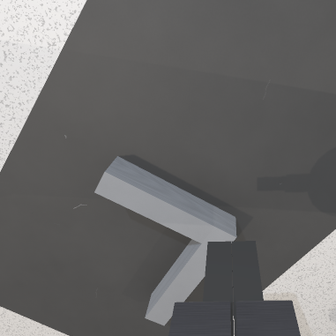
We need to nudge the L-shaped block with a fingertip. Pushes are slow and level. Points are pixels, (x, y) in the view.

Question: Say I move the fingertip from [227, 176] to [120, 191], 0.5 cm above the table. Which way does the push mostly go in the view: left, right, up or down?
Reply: left

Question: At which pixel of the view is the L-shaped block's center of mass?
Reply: [177, 242]

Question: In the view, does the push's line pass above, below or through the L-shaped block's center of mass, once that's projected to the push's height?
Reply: Above it

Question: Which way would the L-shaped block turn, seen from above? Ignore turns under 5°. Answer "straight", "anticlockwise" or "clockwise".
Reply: anticlockwise
